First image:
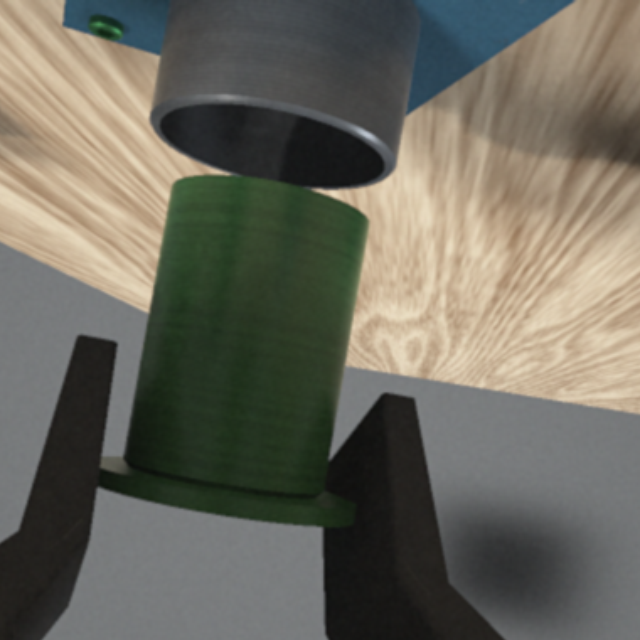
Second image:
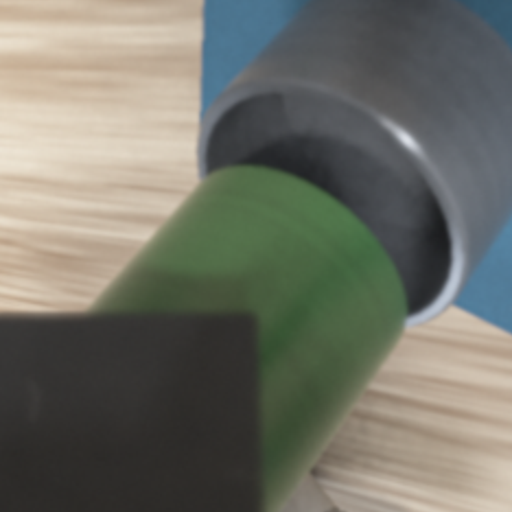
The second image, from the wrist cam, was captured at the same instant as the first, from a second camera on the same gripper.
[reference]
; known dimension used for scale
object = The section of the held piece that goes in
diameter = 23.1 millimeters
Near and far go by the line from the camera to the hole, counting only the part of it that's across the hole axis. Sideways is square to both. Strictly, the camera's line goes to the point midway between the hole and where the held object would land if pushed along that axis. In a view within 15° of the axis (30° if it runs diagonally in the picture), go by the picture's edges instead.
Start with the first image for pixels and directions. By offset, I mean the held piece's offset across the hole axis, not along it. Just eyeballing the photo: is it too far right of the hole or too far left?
It's too far right.
